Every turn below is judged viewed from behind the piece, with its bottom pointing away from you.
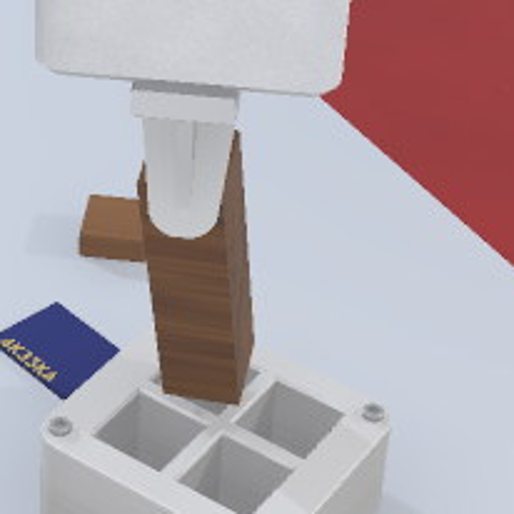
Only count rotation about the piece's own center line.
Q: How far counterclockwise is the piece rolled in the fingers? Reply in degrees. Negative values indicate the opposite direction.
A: -9
